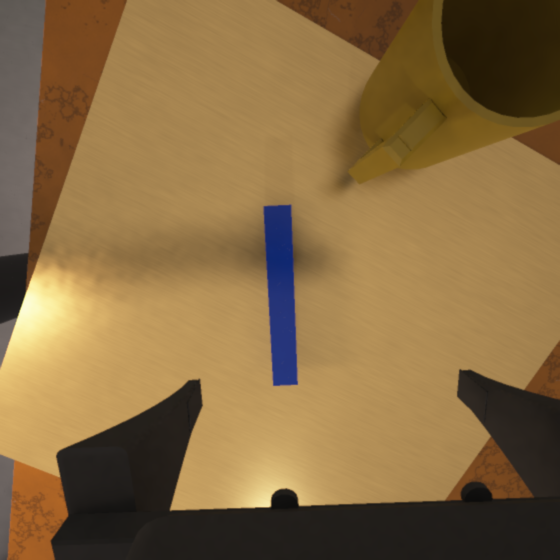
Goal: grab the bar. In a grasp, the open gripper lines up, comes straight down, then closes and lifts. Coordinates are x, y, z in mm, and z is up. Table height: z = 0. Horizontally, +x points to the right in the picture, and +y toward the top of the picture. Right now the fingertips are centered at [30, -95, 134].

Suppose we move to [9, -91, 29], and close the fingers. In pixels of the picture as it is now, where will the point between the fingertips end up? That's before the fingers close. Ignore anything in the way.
[274, 300]

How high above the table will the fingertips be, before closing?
29 mm

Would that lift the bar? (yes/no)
no

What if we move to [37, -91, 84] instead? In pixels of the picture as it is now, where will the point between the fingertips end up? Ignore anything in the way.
[327, 327]

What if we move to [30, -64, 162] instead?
[353, 335]

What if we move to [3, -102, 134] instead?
[254, 405]

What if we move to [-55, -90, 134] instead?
[89, 375]

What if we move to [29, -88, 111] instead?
[317, 343]

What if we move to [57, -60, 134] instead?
[413, 292]

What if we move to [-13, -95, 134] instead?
[210, 387]

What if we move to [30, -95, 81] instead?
[312, 333]
